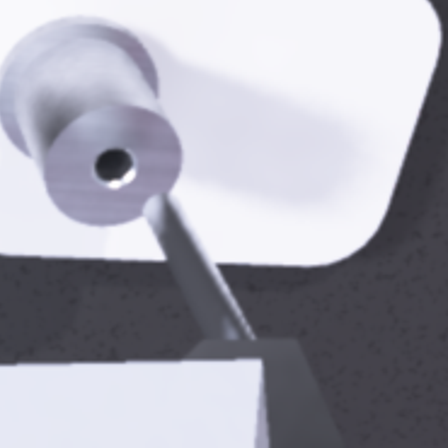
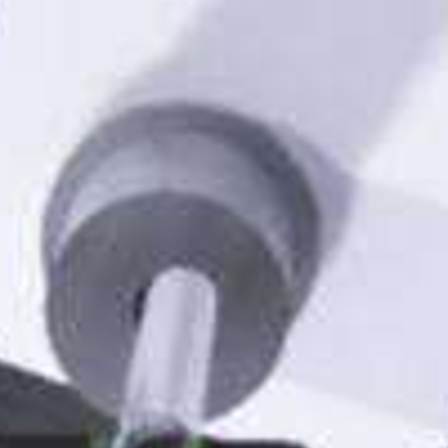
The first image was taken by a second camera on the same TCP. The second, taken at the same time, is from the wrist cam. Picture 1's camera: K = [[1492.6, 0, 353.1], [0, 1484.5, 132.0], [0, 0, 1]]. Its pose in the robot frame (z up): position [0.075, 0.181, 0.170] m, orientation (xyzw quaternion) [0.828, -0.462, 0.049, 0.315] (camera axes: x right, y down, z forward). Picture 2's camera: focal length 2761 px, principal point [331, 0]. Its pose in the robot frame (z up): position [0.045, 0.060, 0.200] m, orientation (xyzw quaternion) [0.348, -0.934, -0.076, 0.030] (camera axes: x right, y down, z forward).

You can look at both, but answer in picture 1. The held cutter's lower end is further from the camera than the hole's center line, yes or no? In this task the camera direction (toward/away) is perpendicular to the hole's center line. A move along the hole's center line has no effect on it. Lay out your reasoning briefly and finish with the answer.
Picture 1: leading end at [161, 207], hole at [114, 167]
Picture 2: leading end at [182, 299], hole at [166, 311]
Let g be the gap along the axis, d the offset away from picture 1's camera, and s the offset to the right in picture 1
s ≈ 2.6 mm
In picture 1 it looks 6.3 mm out along the axis: 0.55 g + 0.83 d - 0.01 s = 6.3
In picture 2 it looks 0.8 mm across the axis (right is positive): 0.9 d - 0.45 s = 0.8
Solving: g = 8.2 mm, d = 2.2 mm
Answer: yes

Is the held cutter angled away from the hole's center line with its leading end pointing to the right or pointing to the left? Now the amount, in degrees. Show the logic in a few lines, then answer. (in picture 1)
Leading end at [161, 207]
20 mm back along its center line: [215, 310]
If it were straight, that would be at [214, 310]
The difference has a component of 0.3 px to the right
At about 10.09 px/mm, that's 0.3 / 10.09 = 0.0 mm
Its back end leans asin(0.0 / 20) = 0° that way
Answer: 0°

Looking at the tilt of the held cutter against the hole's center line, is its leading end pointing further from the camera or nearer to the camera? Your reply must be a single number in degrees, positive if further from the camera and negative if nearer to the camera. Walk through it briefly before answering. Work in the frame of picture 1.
If it were straight, the held cutter would be seen about 36° from end-on
It's seen about 36° from end-on
Its back end leans 36 - 36 = 0°
Answer: 0
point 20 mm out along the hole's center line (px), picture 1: [161, 262]
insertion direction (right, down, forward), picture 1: [-0.37, -0.48, 0.80]
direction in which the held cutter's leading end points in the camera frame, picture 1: [-0.37, -0.48, 0.80]
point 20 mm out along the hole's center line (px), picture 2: [147, 406]
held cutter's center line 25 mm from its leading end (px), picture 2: [159, 426]
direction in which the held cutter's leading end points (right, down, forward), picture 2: [-0.01, -0.16, 0.99]
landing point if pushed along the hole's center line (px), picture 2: [188, 265]
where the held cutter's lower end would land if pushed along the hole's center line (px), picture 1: [142, 171]

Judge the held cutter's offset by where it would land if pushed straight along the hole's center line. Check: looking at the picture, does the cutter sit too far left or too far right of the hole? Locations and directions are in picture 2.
Too far right

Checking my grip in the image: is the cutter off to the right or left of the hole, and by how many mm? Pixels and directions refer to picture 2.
Right, 0.8 mm

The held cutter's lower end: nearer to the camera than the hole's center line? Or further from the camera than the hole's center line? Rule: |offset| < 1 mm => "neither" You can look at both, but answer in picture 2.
nearer
